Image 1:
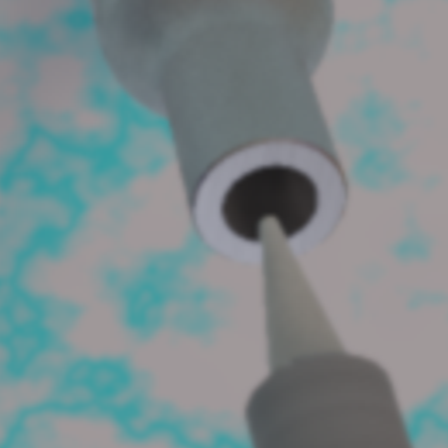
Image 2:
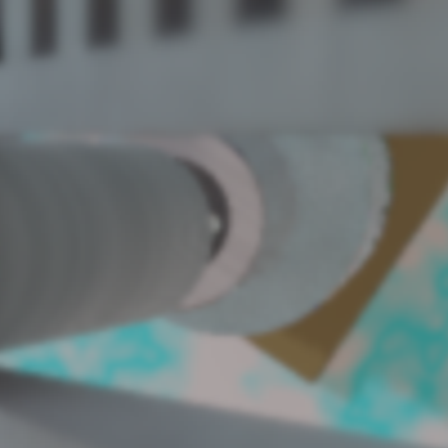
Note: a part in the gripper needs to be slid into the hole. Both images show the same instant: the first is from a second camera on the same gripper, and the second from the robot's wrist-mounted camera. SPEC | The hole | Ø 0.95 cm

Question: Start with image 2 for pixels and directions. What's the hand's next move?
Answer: Swing the part's rear end 8° right, pivoting on its tip. Move the part 4 mm left. Then guide it straight in.
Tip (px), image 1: (268, 223)
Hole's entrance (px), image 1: (270, 204)
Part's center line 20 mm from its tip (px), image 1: (316, 394)
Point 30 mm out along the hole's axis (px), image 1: (336, 423)
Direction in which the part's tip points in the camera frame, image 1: [-0.25, -0.58, 0.77]
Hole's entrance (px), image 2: (171, 217)
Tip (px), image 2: (209, 224)
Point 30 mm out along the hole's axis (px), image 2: (101, 244)
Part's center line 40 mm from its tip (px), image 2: (24, 242)
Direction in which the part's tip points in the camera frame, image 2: [0.39, 0.00, 0.92]
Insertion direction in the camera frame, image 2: [0.25, -0.03, 0.97]
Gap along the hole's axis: 7 mm
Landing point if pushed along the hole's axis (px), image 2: (222, 218)
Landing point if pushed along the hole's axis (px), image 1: (254, 174)
